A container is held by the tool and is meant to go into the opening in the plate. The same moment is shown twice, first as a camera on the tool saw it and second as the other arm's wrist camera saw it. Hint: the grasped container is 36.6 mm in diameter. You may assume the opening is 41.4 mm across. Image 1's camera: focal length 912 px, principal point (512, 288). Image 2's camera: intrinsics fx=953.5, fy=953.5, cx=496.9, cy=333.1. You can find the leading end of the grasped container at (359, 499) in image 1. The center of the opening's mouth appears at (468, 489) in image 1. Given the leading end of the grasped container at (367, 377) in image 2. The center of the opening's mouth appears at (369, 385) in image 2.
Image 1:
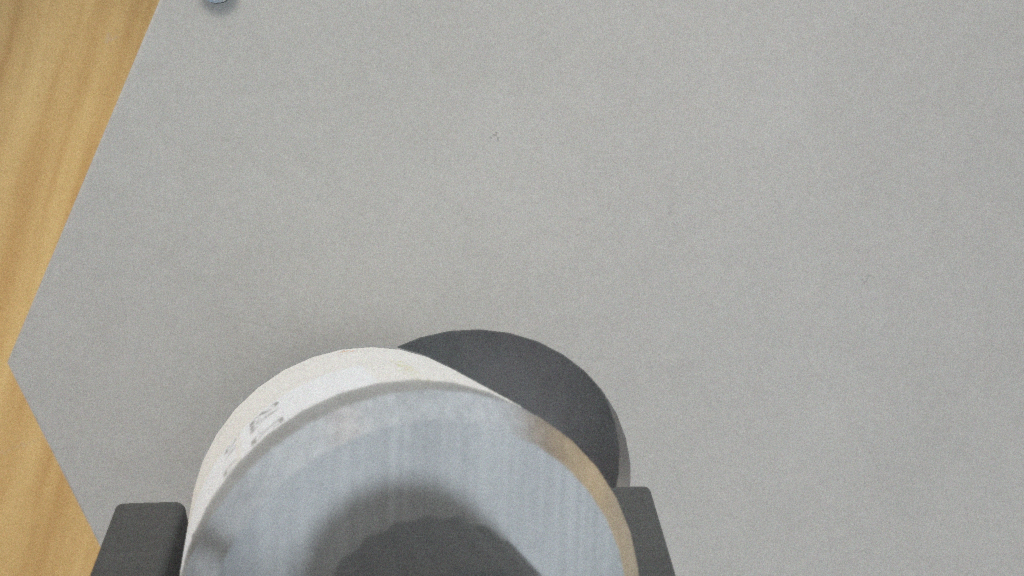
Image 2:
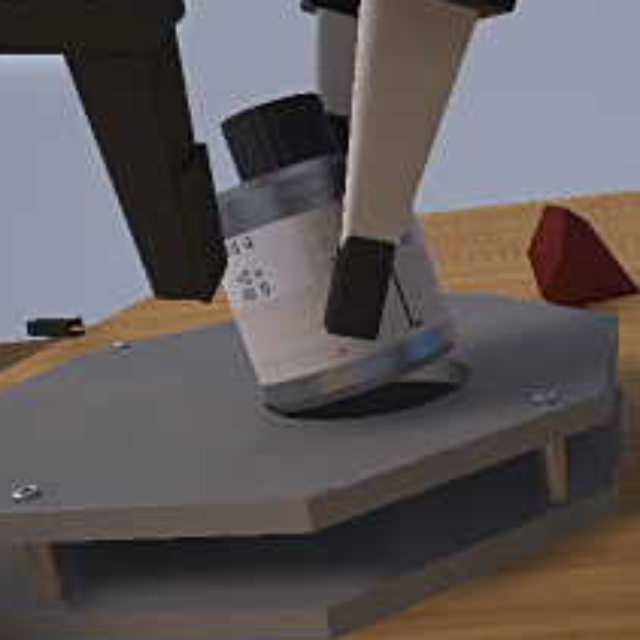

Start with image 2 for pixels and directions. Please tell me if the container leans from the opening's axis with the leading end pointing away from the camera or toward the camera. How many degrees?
8° toward
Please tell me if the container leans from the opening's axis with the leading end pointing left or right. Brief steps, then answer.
Leading end at (367, 377)
50 mm back along its center line: (272, 116)
If it were straight, that would be at (325, 101)
The difference has a component of 56.1 px left
At about 5.78 px/mm, that's 56.1 / 5.78 = 9.7 mm
Its rear end leans asin(9.7 / 50) = 11° that way, so its leading end points right
Final answer: right
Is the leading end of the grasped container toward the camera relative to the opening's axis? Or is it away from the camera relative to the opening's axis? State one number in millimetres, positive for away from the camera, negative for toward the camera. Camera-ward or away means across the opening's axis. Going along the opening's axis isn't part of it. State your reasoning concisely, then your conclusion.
Image 2: leading end at (367, 377), opening at (369, 385)
Image 1: leading end at (359, 499), opening at (468, 489)
Let g be the gap along the axis, d the offset away from image 2's camera, and s the offset to the right in image 2
s ≈ -0.3 mm
In image 2 it looks 1.4 mm out along the axis: 0.96 g + 0.27 d = 1.4
In image 1 it looks -12.6 mm across the axis (right is positive): 0.95 d - 0.32 s = -12.6
Solving: g = 5.2 mm, d = -13.4 mm
Final answer: -13.4
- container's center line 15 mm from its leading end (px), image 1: (379, 538)
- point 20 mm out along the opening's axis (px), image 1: (487, 574)
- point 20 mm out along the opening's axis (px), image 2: (355, 287)
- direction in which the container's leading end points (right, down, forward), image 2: [0.32, 0.94, 0.13]
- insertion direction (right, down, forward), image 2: [0.11, 0.97, 0.23]
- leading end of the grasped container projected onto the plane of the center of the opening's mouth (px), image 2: (371, 404)
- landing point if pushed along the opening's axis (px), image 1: (360, 480)
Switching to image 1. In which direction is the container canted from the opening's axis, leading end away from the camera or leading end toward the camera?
away
